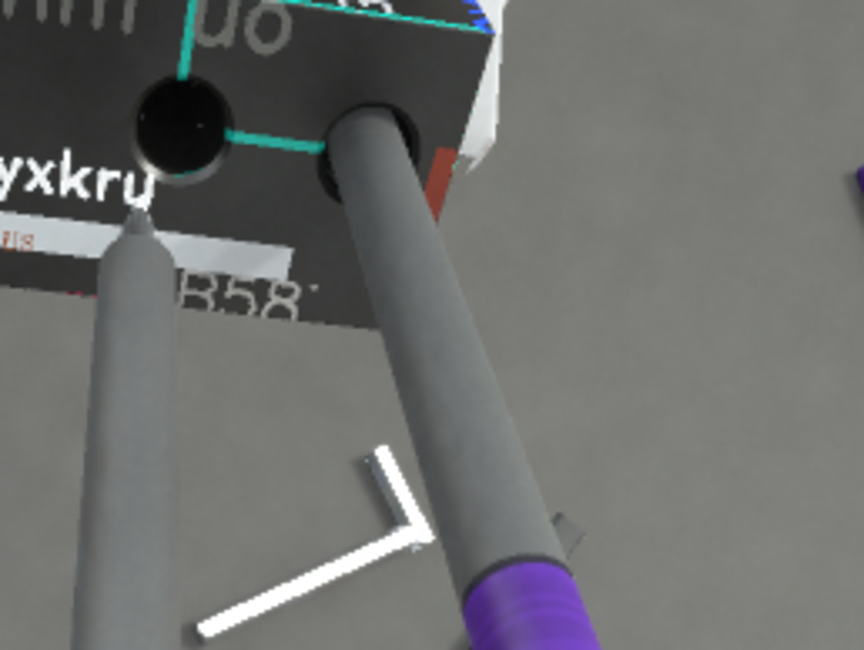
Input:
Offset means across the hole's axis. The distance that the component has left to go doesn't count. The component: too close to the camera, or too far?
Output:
Too far
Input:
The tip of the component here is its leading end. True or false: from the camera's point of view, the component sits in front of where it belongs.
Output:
False
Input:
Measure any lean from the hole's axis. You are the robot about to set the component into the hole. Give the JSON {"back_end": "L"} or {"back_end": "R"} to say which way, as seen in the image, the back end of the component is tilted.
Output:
{"back_end": "L"}
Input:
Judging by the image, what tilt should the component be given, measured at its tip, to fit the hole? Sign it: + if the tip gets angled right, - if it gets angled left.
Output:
-2°
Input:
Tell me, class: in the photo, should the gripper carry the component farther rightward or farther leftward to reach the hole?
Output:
It should carry it farther rightward.
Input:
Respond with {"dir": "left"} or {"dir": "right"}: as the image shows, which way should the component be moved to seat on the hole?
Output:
{"dir": "right"}
